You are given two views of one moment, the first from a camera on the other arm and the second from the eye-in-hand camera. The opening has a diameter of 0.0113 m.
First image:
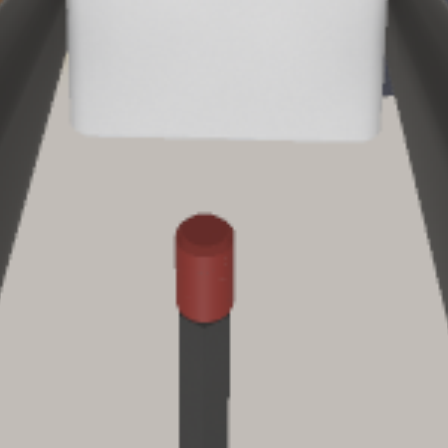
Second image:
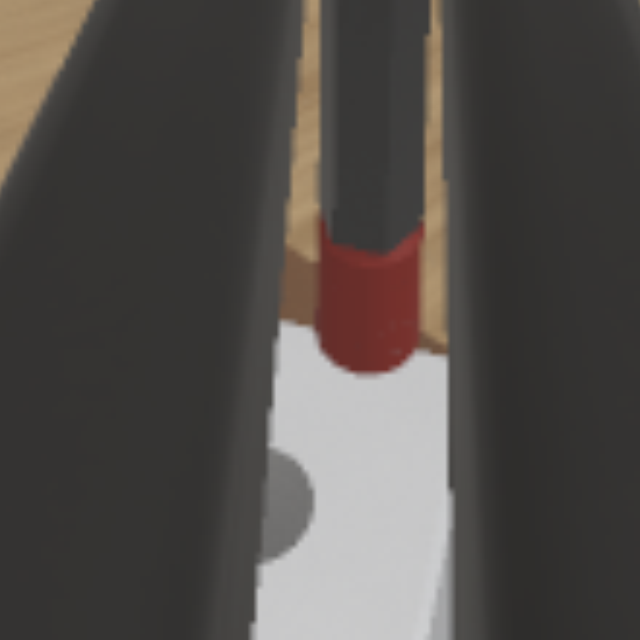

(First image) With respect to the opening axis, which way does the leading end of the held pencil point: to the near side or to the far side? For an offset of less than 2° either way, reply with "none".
none
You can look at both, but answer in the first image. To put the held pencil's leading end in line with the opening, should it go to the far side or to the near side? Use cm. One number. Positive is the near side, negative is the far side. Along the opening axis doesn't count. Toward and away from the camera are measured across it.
-1.0
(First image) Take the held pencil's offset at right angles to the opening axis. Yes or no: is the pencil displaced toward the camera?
Yes
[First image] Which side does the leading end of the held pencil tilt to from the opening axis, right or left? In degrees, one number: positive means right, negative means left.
0
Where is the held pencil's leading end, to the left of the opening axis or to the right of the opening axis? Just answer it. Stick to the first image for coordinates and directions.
left
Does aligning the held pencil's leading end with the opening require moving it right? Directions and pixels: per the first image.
yes
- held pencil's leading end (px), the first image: [205, 229]
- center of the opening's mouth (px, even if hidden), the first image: [217, 74]
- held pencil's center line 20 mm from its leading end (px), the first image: [204, 343]
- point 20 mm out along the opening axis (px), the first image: [216, 189]
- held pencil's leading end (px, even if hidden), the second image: [367, 339]
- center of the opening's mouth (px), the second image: [250, 502]
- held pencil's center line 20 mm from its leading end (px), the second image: [371, 142]
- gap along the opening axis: 1.9 cm
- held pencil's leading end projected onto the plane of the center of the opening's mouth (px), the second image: [364, 514]
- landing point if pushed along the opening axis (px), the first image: [205, 111]
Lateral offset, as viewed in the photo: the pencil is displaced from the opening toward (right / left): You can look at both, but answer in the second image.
Right
